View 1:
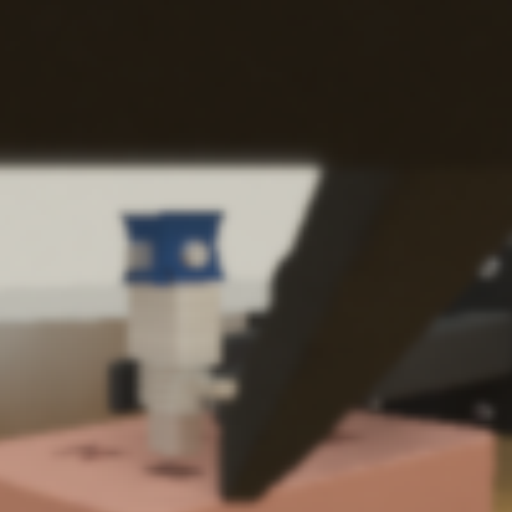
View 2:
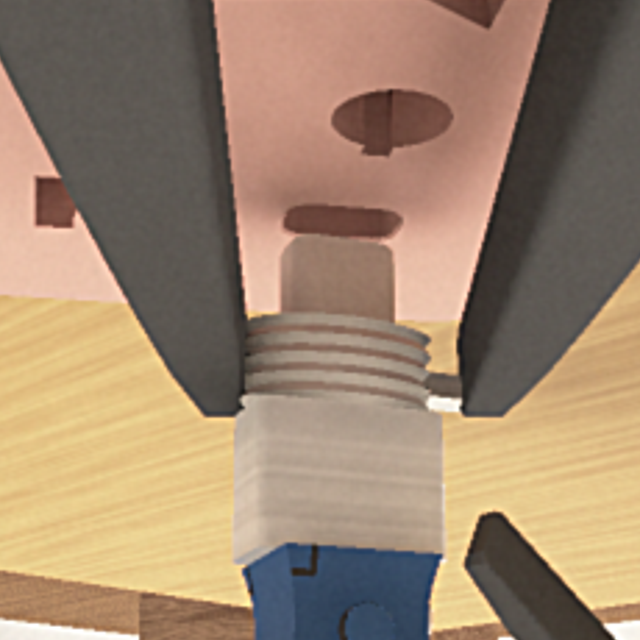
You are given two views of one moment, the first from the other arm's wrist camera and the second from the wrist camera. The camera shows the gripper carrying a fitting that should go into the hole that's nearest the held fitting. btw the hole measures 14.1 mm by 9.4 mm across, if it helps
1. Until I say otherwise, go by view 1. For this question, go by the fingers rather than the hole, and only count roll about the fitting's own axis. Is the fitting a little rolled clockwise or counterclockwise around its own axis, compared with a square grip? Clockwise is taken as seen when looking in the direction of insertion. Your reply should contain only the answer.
Clockwise

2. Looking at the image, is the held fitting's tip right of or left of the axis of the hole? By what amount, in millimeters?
Right, 0.6 mm

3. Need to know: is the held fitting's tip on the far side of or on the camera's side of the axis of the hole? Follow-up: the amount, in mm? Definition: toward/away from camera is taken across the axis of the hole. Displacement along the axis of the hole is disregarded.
Far side, 1.6 mm

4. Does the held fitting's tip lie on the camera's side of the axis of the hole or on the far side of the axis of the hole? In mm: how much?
Far side, 1.6 mm

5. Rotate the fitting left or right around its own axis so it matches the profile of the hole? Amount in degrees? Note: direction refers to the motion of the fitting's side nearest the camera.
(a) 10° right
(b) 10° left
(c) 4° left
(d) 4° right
a

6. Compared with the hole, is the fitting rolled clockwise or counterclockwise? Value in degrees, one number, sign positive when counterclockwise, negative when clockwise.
-10
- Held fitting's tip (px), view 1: (175, 450)
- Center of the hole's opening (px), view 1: (172, 470)
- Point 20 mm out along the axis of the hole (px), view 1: (171, 382)
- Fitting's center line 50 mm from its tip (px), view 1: (171, 224)
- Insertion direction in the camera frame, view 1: [0.04, 0.98, 0.21]
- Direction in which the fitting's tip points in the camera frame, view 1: [0.04, 0.98, 0.21]
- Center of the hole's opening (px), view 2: (341, 224)
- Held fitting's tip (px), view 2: (337, 251)
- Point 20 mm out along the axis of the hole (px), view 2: (342, 379)
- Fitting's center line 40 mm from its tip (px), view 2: (339, 582)
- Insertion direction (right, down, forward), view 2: [0.00, -0.95, 0.32]
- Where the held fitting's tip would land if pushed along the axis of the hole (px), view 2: (336, 218)
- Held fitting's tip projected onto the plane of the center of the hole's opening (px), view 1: (175, 469)
